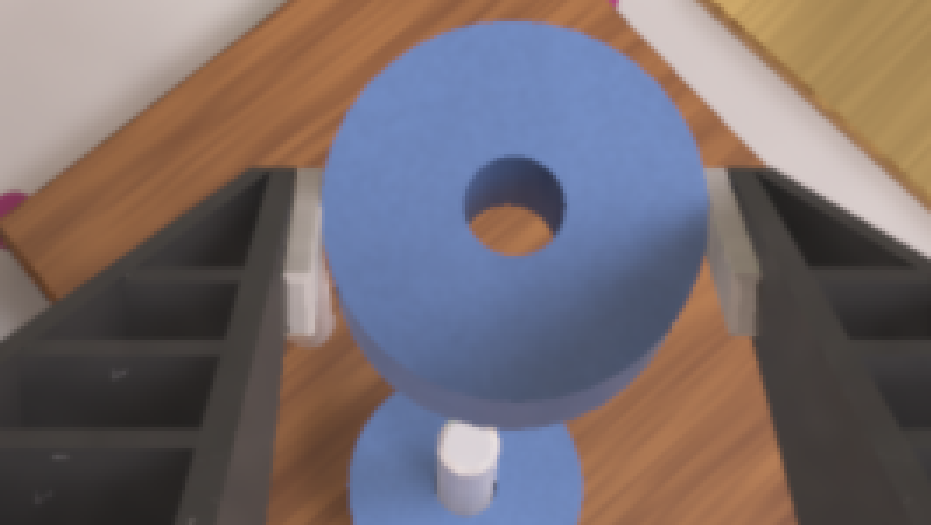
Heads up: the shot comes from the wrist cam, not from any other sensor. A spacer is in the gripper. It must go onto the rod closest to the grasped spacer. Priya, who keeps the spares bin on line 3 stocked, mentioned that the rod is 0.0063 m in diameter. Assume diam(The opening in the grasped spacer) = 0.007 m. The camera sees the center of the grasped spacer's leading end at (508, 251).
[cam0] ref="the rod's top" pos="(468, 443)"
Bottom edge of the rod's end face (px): (469, 467)
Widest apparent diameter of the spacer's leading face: 354 px
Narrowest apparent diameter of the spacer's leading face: 346 px
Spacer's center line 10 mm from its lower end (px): (512, 221)
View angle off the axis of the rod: 11.9°
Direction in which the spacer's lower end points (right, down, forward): [0.01, 0.34, 0.94]
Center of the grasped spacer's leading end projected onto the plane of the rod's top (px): (487, 440)
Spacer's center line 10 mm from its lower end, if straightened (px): (513, 209)
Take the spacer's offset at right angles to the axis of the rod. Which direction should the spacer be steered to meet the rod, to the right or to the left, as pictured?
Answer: It should be steered to the left.
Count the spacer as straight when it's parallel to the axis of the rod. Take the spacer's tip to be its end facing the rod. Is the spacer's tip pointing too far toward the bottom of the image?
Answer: No
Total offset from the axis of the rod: 2.0 mm
